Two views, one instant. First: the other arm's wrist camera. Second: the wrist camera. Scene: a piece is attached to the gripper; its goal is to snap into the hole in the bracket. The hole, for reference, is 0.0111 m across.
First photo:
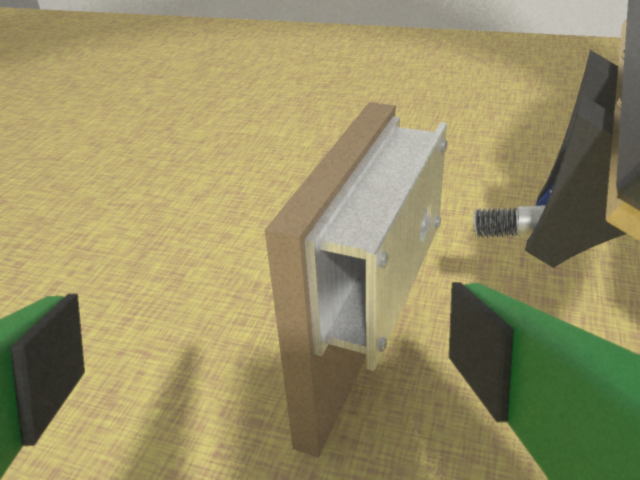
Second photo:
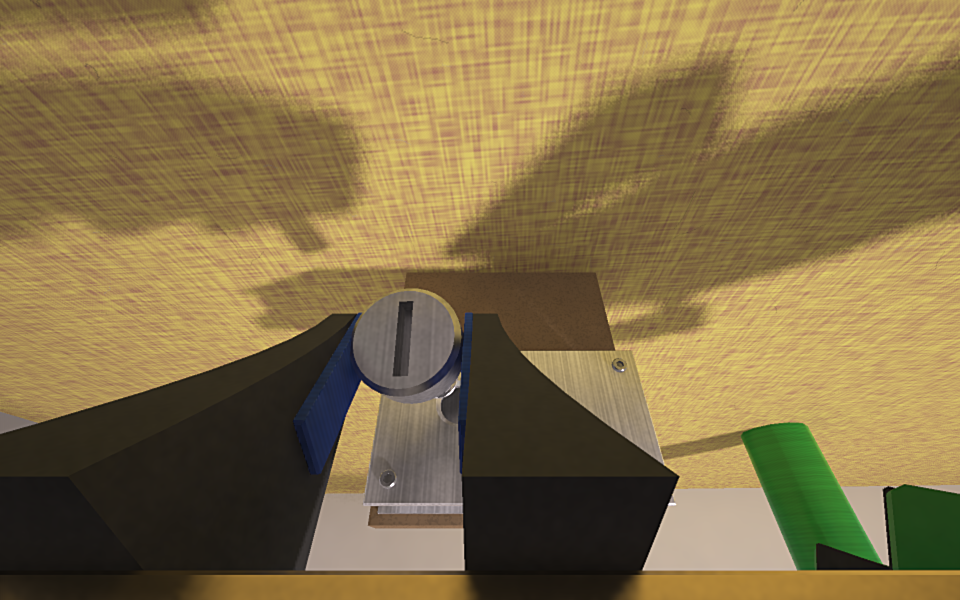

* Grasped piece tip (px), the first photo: (475, 223)
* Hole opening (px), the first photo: (425, 222)
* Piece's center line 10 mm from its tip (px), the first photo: (507, 222)
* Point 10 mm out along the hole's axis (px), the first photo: (456, 227)
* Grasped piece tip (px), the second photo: (438, 378)
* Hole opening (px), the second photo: (459, 402)
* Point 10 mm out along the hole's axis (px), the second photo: (458, 388)
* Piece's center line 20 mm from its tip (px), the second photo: (419, 356)
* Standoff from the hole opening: 15.4 mm
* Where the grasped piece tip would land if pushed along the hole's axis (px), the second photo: (443, 401)
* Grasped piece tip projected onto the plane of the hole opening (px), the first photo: (429, 215)
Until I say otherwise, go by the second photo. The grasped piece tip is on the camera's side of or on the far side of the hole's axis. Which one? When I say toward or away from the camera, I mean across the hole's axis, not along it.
Far side
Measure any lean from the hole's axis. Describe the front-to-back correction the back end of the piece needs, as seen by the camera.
Leaning away from the camera
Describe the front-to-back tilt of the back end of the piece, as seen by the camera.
Leaning toward the camera
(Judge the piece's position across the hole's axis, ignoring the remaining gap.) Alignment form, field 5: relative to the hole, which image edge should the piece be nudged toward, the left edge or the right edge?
Right edge
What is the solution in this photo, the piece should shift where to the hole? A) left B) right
B
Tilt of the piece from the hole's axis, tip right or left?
Right
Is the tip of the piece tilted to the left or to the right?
The tip is tilted to the right.
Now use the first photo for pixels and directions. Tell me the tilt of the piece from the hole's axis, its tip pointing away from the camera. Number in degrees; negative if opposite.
3
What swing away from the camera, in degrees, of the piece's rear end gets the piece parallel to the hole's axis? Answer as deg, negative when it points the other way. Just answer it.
3
